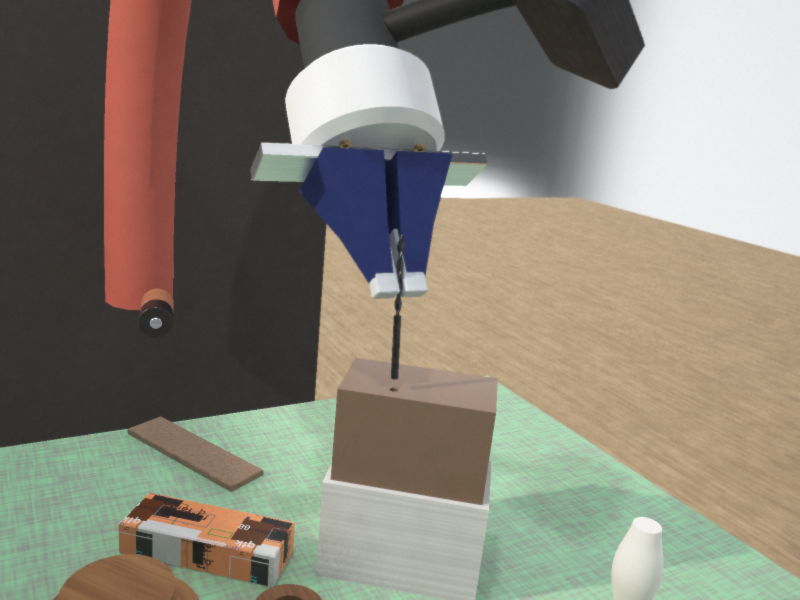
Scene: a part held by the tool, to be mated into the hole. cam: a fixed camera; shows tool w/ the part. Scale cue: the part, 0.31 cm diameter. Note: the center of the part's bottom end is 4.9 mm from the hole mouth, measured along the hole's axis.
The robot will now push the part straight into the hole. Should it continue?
Not yet. Tilt the part's top 3° right and 7° to the near side, pivoting on its bottom. Then push it straight in.
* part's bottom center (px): (394, 378)
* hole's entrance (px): (393, 389)
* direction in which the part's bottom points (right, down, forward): [-0.05, 0.98, 0.18]
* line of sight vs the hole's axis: 66°
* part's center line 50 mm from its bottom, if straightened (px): (406, 262)
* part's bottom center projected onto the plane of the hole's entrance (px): (393, 389)
